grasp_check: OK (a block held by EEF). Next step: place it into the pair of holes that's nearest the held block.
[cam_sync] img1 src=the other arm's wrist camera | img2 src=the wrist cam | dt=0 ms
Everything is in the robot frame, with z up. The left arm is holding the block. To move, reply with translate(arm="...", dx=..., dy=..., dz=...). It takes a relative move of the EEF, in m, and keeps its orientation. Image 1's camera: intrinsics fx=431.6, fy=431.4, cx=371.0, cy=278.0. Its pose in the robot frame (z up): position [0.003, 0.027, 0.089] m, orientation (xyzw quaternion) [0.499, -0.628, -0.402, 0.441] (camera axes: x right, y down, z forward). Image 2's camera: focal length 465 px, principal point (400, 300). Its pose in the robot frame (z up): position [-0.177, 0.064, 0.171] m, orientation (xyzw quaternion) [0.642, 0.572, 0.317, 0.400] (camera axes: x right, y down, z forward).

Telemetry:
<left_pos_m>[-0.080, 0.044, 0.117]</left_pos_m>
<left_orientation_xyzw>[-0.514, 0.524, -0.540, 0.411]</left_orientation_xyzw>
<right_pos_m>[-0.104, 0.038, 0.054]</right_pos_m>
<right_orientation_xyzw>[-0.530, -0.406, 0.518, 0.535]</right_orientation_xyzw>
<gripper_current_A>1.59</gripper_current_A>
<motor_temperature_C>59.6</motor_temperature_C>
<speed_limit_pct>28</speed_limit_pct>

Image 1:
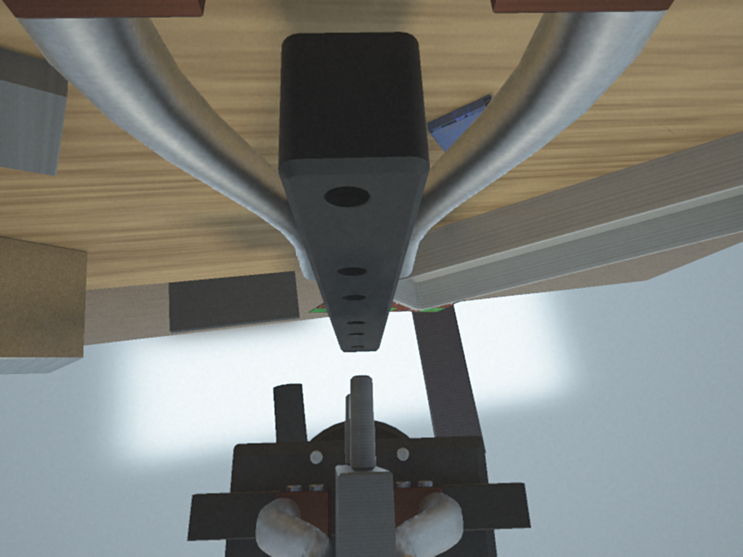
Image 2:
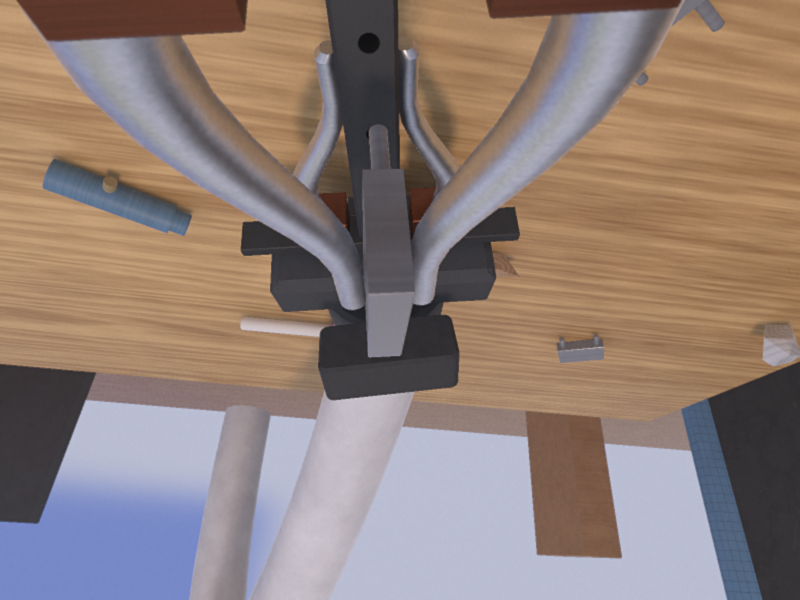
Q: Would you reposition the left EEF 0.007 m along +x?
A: translate(arm="left", dx=0.007, dy=0.000, dz=0.000)
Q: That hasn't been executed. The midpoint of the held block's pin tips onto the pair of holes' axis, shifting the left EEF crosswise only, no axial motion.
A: translate(arm="left", dx=-0.009, dy=0.001, dz=0.000)
